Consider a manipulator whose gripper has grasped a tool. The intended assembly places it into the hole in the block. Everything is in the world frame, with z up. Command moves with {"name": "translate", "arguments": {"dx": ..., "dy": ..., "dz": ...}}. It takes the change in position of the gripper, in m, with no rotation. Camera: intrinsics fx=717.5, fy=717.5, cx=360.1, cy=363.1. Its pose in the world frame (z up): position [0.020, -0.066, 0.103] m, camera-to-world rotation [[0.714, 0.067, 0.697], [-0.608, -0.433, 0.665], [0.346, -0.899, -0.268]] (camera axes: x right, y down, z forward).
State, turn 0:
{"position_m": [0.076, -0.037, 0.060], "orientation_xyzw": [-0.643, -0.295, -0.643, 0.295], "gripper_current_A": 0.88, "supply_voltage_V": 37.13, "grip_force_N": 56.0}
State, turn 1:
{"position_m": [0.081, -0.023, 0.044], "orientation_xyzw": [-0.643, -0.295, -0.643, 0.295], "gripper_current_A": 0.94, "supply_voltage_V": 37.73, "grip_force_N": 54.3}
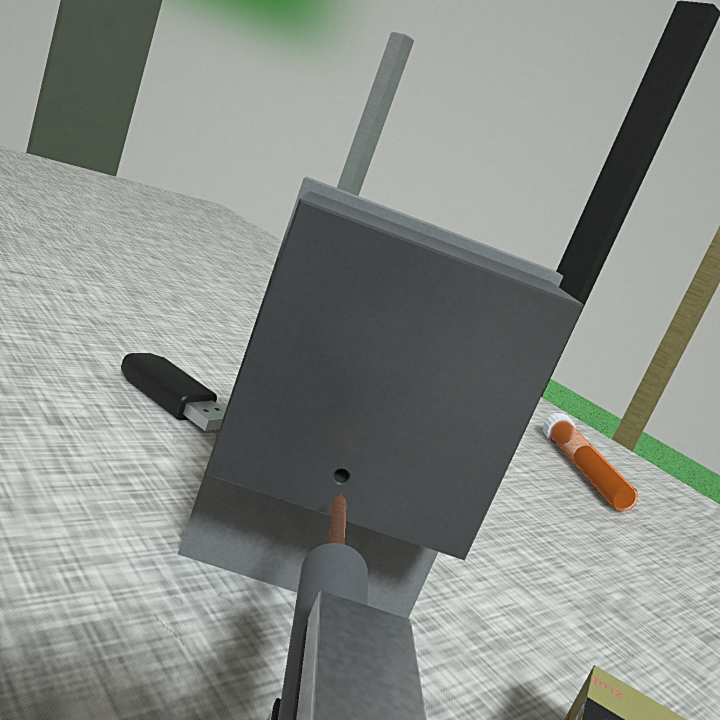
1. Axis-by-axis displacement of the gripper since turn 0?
[0.005, 0.014, -0.016]

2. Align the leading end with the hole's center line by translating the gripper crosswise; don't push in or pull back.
{"name": "translate", "arguments": {"dx": 0.000, "dy": 0.000, "dz": 0.000}}
